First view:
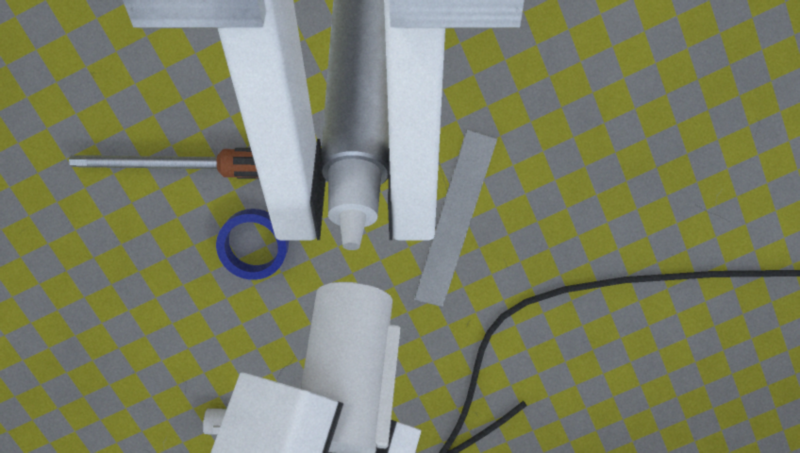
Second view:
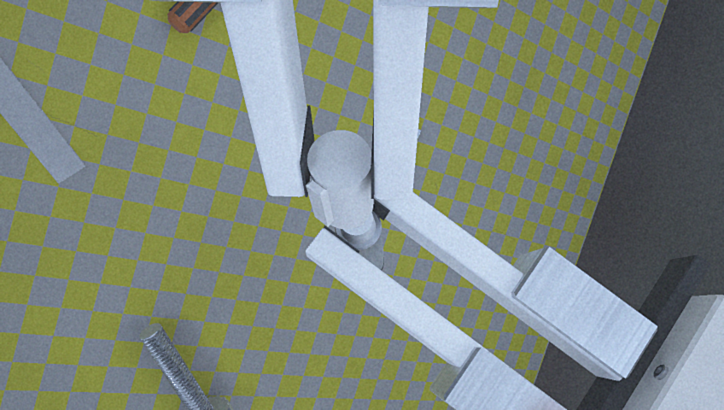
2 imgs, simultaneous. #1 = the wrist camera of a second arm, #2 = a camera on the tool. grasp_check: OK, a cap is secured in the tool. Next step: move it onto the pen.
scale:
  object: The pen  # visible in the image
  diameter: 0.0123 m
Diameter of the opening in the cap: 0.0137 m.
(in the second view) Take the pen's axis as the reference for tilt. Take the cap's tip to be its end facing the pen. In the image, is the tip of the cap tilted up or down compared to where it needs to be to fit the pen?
down
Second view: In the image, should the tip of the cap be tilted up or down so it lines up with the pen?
up
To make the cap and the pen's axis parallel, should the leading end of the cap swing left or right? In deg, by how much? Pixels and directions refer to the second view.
1° right
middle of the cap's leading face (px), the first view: x=354, y=295
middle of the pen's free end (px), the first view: x=351, y=246
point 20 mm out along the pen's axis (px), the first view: x=346, y=334
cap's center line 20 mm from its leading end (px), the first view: x=341, y=389
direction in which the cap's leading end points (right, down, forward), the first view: [0.09, -0.90, 0.43]
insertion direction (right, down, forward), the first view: [0.00, -0.88, 0.47]
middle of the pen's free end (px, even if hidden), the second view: x=354, y=212
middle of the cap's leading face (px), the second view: x=346, y=203
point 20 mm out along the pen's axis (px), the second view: x=350, y=195
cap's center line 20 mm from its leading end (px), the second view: x=342, y=176
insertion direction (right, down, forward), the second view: [0.03, 0.26, 0.97]
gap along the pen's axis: 10.9 mm
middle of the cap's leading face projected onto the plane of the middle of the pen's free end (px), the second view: x=348, y=212
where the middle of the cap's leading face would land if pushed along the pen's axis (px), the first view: x=356, y=249
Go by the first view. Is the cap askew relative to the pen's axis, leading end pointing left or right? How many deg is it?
5° right
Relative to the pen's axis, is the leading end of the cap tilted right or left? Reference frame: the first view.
right
